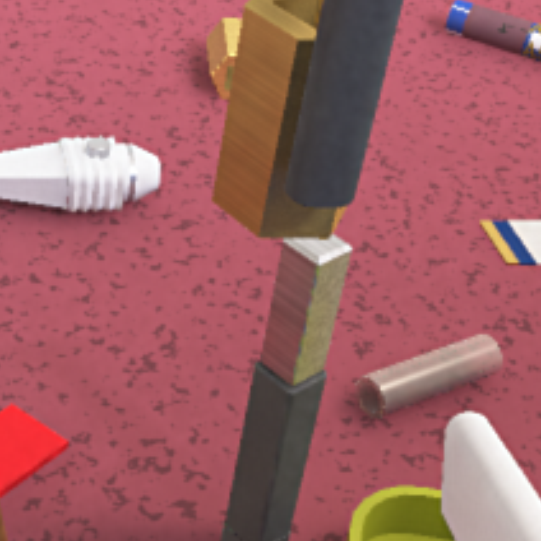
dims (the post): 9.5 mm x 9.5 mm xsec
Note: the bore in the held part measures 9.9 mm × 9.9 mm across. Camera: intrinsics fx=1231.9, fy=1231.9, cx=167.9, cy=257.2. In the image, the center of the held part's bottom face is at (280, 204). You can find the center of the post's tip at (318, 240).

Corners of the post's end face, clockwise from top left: (288, 236), (317, 223), (348, 244), (319, 257)
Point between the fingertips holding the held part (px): (293, 142)
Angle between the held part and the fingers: 0°
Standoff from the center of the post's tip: 27.1 mm
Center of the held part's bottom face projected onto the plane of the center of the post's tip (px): (254, 343)
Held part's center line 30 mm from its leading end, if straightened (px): (315, 19)
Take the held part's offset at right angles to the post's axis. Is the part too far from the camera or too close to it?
Too close to the camera, by 33.7 mm.
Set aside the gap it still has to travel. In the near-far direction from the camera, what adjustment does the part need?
Move it farther from the camera.
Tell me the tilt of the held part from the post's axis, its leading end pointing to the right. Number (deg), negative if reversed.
-1
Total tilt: 1°
